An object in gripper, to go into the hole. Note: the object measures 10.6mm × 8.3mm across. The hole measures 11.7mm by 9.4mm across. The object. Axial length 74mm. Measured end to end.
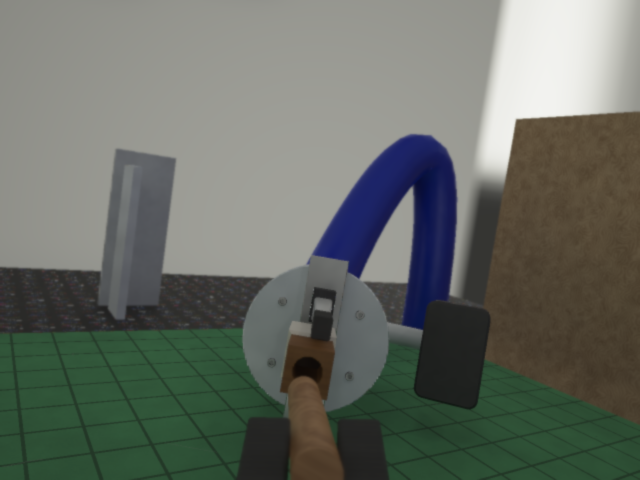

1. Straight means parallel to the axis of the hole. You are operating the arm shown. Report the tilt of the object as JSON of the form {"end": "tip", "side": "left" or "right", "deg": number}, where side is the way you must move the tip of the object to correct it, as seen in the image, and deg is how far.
{"end": "tip", "side": "right", "deg": 4}
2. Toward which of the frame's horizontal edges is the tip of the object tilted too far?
Toward the bottom edge
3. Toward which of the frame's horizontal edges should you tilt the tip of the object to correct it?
Toward the top edge
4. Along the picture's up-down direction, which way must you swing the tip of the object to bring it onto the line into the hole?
Upward
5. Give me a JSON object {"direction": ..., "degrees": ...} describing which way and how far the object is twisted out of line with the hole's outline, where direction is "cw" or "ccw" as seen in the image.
{"direction": "cw", "degrees": 20}
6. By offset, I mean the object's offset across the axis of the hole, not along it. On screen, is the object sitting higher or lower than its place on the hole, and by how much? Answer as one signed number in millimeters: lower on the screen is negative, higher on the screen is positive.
-2 mm
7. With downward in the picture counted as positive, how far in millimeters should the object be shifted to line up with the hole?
-2 mm
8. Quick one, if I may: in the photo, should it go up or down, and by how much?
Up, 2 mm
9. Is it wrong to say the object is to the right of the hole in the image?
Yes
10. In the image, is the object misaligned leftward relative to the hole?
Yes
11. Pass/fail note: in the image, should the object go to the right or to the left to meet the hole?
To the right
